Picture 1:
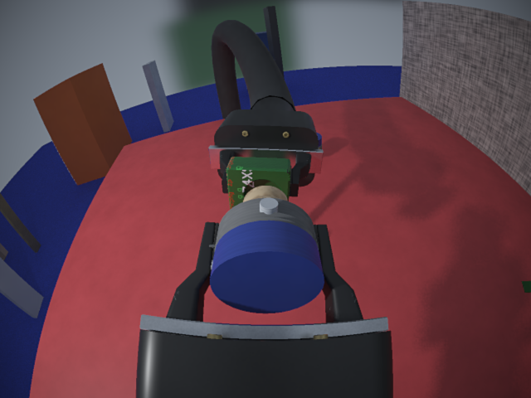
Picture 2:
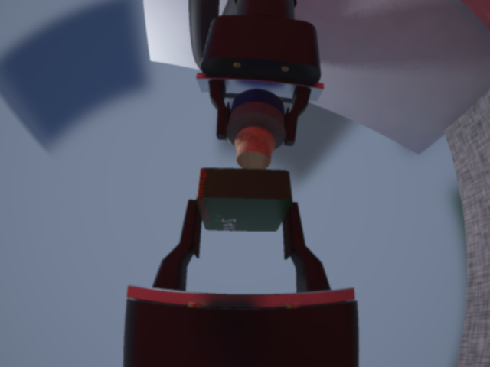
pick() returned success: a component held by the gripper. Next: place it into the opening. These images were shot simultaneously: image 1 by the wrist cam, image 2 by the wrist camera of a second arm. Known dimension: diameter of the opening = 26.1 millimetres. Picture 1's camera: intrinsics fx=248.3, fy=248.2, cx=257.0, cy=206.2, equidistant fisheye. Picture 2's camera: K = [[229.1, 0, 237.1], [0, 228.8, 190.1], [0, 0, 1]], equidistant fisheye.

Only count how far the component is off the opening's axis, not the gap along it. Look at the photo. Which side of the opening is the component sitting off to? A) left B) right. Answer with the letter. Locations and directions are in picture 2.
B
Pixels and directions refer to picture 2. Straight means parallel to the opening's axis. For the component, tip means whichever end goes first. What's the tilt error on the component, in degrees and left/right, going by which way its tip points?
6° left
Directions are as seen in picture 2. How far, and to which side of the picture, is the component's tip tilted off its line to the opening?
6° to the left
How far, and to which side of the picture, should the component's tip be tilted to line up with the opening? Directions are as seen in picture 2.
6° to the right
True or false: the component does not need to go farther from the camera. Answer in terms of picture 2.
True
